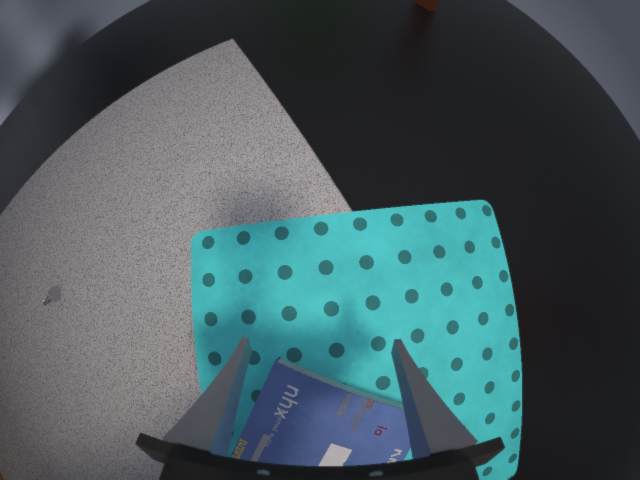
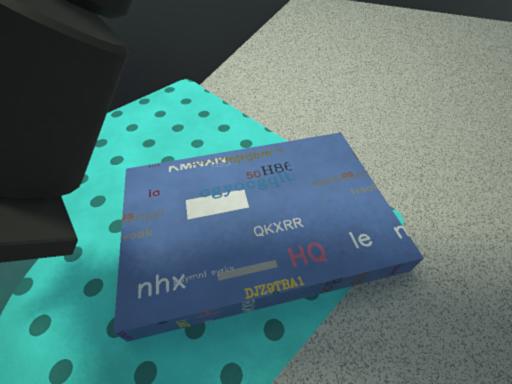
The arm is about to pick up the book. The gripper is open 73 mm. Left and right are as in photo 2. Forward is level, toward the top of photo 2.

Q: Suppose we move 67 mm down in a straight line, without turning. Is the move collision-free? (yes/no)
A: yes
